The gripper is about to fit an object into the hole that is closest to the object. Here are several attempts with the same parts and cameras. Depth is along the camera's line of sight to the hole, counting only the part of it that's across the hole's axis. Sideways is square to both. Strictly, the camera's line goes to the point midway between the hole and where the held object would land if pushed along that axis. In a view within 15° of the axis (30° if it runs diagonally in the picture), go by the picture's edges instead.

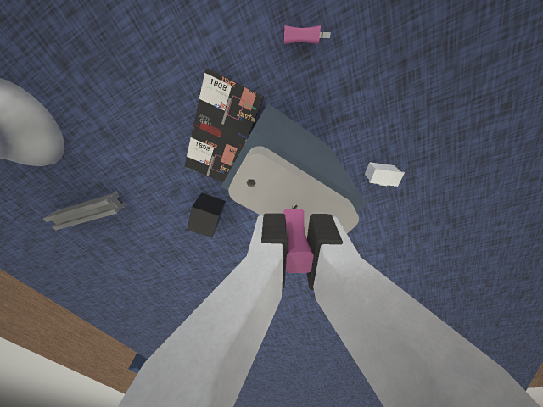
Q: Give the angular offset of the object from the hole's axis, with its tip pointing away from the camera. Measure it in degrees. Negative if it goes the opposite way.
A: 0
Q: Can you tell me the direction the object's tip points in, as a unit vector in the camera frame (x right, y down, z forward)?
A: [0.01, -0.53, 0.85]

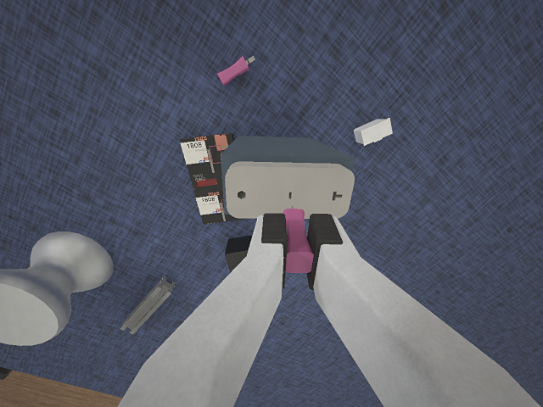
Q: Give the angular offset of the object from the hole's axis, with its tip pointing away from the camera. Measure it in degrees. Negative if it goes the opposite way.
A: -6
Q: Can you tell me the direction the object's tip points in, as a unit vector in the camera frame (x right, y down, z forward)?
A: [0.01, -0.53, 0.85]

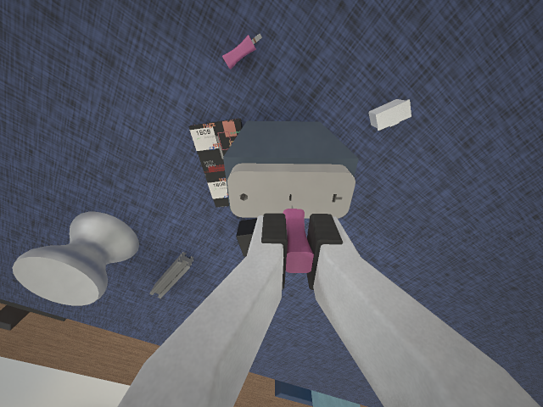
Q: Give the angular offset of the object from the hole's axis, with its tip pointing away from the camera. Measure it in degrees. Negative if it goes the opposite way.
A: 0
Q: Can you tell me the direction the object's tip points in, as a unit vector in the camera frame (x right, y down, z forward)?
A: [0.01, -0.53, 0.85]

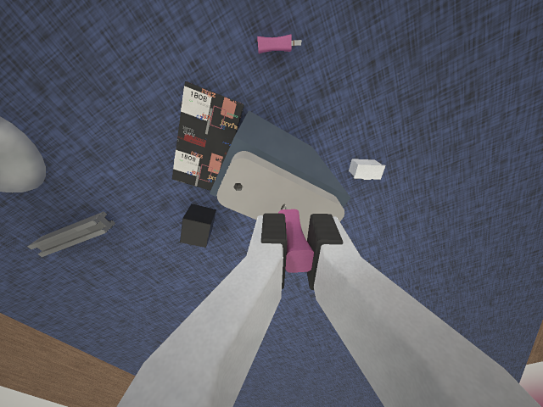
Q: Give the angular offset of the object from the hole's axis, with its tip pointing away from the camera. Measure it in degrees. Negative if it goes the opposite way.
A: 1
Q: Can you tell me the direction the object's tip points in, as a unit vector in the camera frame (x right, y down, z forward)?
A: [-0.08, -0.50, 0.86]

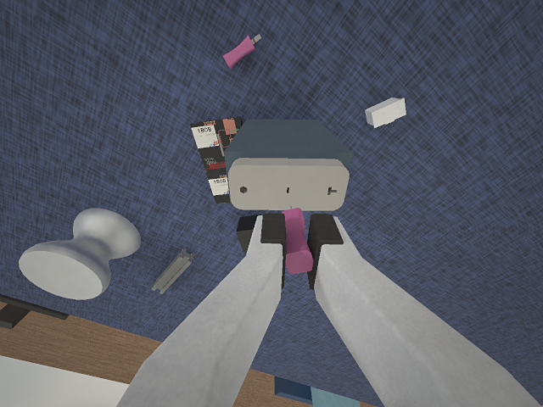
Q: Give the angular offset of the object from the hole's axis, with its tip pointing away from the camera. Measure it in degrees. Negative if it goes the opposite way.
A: 0
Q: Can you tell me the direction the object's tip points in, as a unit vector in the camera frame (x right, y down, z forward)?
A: [0.01, -0.52, 0.85]

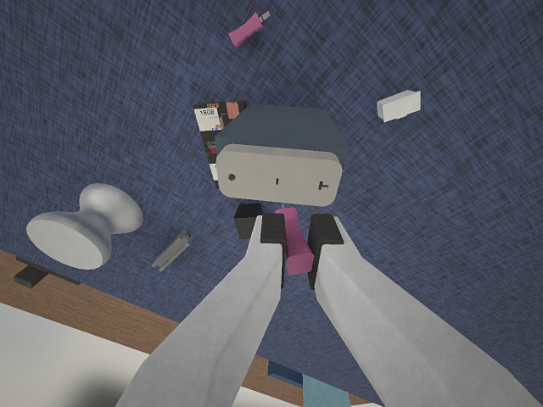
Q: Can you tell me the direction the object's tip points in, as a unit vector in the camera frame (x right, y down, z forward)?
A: [-0.13, -0.57, 0.81]

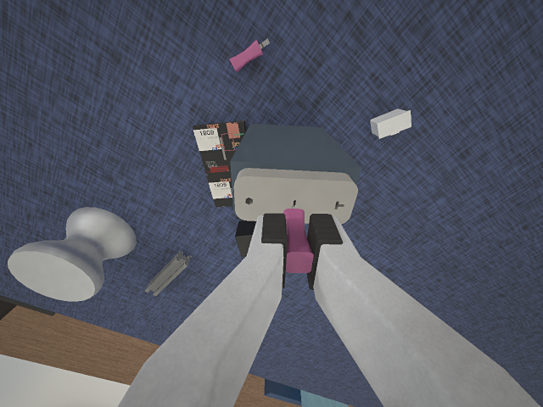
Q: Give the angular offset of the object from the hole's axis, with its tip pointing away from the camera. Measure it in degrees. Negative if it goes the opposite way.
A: 0
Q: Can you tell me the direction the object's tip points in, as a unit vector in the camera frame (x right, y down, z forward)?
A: [0.02, -0.53, 0.85]

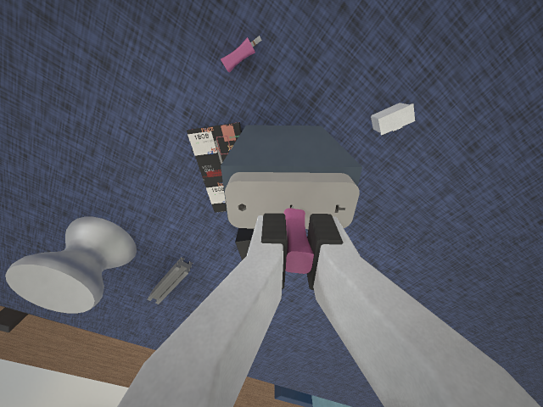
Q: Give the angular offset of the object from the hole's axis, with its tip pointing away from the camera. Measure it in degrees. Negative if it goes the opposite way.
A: 0
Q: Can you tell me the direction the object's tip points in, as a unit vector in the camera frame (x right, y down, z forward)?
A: [0.01, -0.53, 0.85]
